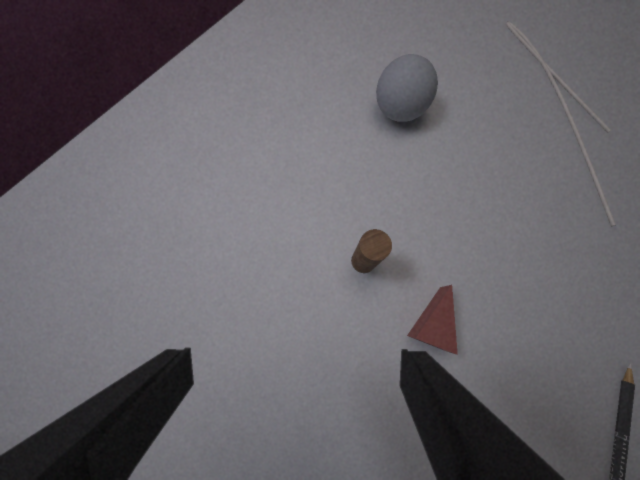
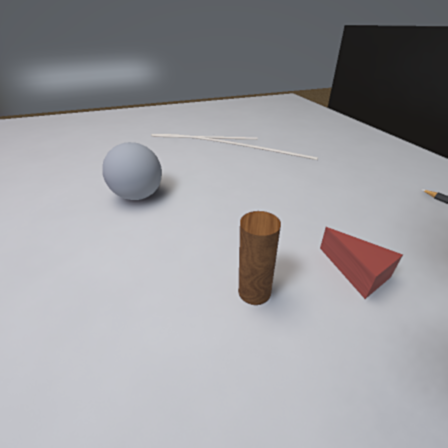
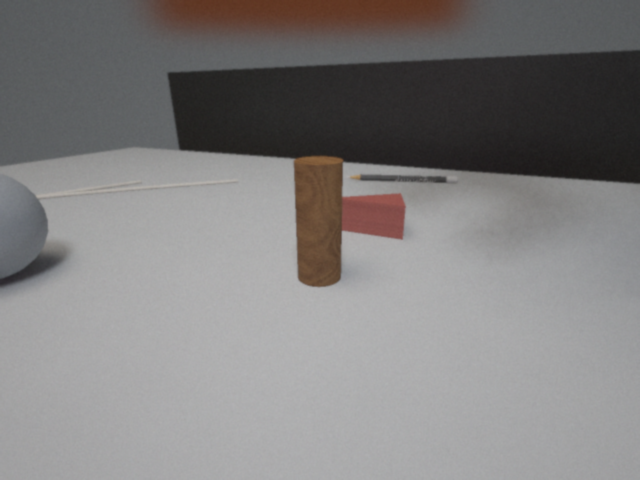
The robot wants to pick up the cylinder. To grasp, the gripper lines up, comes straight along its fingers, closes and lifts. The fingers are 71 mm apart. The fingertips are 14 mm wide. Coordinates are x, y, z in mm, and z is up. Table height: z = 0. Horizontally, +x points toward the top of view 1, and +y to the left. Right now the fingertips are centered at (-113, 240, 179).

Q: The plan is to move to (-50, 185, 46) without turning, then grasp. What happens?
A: It's held firmly, and lifts cleanly.

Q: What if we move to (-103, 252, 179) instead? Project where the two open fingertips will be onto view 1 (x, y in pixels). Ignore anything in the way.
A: (161, 335) and (361, 336)

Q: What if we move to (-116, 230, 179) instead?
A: (219, 375) and (430, 377)

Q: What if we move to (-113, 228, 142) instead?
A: (253, 350) and (402, 351)

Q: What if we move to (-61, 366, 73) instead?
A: (109, 268) and (197, 268)

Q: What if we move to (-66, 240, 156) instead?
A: (229, 248) and (378, 248)

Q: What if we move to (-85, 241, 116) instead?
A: (247, 294) and (365, 294)

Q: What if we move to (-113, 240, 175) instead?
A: (197, 363) and (397, 365)
